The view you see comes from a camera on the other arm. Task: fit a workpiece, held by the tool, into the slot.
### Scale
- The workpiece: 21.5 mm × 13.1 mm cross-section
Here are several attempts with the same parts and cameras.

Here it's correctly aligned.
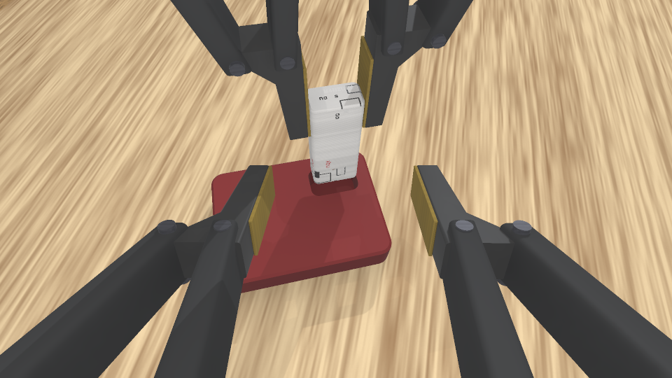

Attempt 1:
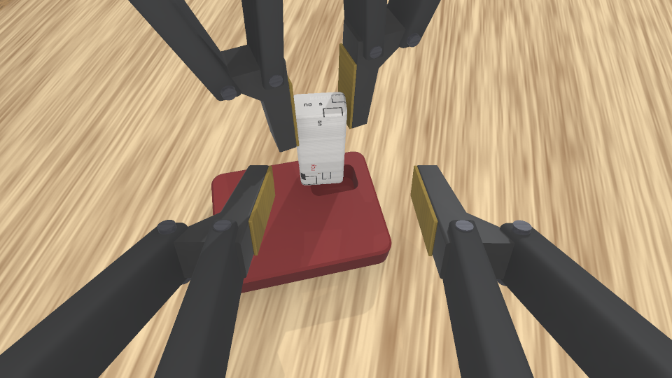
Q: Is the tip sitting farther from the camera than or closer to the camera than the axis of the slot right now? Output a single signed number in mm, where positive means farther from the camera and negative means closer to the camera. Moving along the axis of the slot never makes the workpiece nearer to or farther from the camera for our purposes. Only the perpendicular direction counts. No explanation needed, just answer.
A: 1.9
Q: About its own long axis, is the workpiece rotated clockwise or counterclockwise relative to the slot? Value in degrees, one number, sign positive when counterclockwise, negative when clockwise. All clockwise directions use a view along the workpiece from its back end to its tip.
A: -7
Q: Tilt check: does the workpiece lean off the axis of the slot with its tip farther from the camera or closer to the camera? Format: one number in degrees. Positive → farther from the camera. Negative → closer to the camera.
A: 0
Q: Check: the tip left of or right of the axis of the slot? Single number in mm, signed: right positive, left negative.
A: -6.0
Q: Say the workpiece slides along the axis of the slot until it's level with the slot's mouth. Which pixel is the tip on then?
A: (321, 176)
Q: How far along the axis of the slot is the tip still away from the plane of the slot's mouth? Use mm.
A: 2.5 mm

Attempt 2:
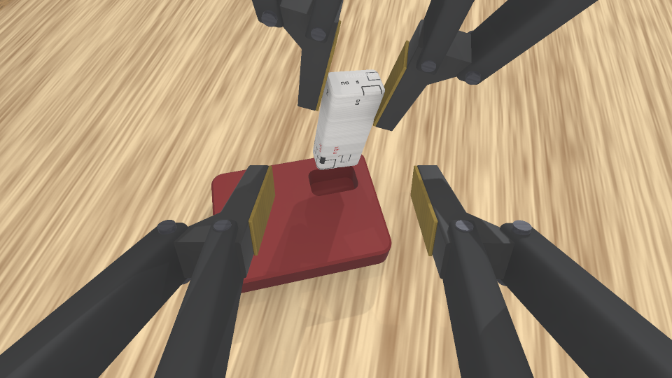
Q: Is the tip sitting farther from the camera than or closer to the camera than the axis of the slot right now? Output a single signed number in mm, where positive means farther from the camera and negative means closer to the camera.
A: 5.7
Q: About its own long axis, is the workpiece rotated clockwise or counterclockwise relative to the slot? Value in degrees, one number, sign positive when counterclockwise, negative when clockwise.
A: 2
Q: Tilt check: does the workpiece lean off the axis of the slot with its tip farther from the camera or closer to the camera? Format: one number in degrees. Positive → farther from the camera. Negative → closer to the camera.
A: 1
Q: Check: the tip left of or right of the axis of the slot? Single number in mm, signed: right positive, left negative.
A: 0.9
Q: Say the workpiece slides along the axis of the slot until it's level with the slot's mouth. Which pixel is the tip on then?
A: (335, 170)
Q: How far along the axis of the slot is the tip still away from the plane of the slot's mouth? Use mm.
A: 11.8 mm

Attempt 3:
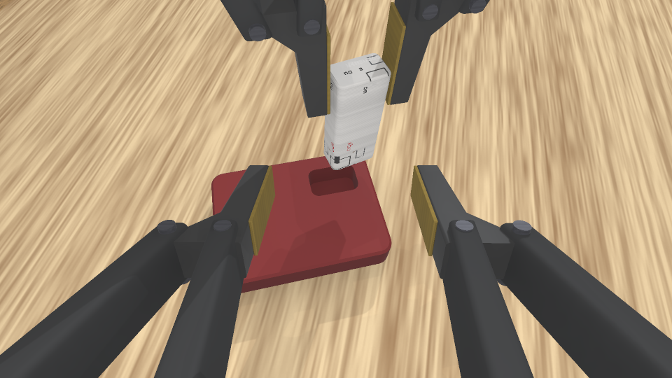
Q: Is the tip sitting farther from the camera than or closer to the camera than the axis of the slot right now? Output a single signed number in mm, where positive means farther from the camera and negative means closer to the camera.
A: 2.0
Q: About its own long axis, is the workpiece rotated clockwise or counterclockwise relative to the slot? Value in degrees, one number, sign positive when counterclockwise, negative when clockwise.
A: 12
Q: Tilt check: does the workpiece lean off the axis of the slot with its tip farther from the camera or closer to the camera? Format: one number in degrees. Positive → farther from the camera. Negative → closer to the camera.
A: 0
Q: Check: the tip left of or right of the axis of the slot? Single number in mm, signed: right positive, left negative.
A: 7.0
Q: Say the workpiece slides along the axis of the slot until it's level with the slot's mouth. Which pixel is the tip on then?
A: (346, 177)
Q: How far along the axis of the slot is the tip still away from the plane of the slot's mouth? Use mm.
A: 19.8 mm

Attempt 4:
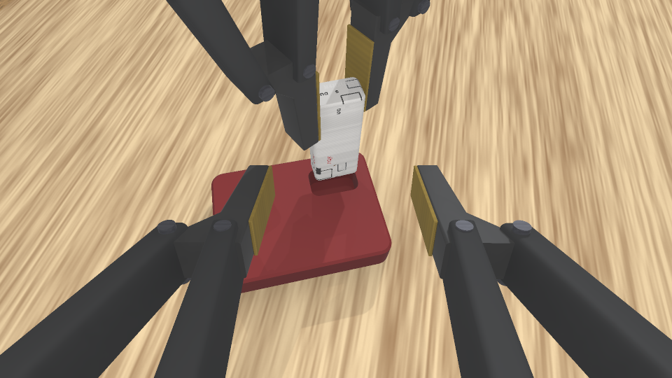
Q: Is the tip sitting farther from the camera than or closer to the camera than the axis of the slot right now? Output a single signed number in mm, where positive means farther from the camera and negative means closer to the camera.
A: 2.2
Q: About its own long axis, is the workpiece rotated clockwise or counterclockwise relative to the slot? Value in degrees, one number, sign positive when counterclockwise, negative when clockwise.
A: 3
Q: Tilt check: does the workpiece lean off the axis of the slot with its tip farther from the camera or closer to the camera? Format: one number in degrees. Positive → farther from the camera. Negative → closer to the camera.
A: 0
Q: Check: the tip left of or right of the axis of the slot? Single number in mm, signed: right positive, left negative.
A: 0.2
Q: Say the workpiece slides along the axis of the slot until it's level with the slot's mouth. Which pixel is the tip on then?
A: (333, 176)
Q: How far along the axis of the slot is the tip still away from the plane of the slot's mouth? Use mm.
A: 8.7 mm

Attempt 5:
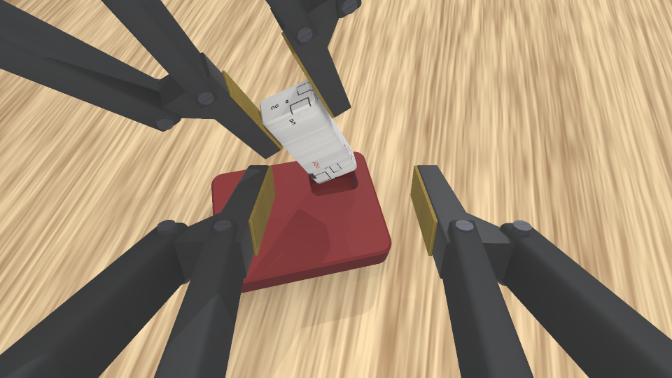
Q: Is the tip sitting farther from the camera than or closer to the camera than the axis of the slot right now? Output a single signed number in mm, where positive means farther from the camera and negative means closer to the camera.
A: -1.8
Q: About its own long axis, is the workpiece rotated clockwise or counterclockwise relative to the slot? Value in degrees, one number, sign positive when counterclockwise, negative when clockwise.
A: -1
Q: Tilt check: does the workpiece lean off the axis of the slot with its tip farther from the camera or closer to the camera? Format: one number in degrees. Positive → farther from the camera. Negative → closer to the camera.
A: 5
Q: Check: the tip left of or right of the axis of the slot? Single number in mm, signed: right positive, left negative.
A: 0.6
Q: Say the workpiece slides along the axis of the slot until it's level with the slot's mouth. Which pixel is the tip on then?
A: (334, 182)
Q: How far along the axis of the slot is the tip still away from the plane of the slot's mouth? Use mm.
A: 14.6 mm

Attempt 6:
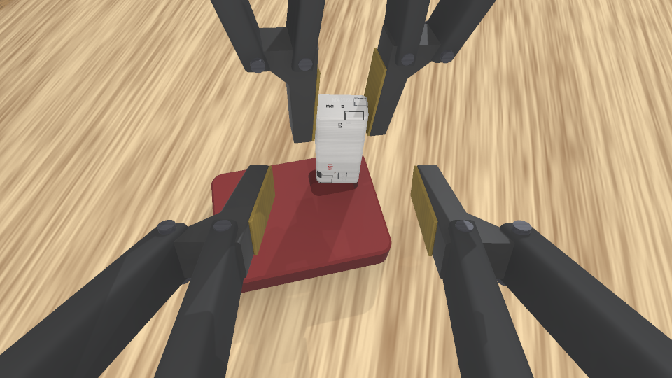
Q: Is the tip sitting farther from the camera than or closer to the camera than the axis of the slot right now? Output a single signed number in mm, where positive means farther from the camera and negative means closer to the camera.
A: 3.1
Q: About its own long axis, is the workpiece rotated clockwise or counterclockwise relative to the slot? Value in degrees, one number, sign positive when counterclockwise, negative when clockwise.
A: -12
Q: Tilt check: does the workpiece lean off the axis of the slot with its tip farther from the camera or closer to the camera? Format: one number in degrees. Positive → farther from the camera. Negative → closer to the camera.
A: 2
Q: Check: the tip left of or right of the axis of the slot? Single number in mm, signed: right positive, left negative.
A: 2.1
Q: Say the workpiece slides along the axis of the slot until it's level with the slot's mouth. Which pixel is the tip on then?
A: (337, 174)
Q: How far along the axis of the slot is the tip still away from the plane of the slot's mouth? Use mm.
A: 1.7 mm
